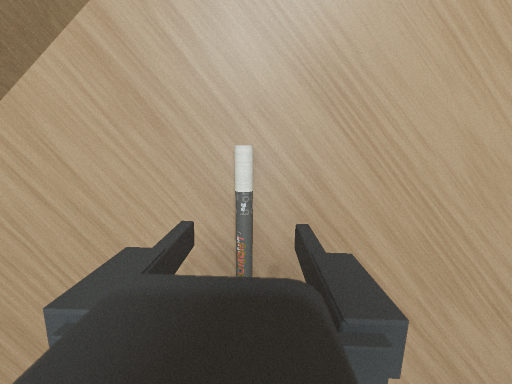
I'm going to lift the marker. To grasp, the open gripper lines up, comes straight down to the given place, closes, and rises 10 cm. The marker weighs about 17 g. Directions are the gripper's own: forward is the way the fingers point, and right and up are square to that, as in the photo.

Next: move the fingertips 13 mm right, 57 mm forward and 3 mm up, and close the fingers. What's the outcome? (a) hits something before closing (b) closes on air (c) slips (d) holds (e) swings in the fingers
d
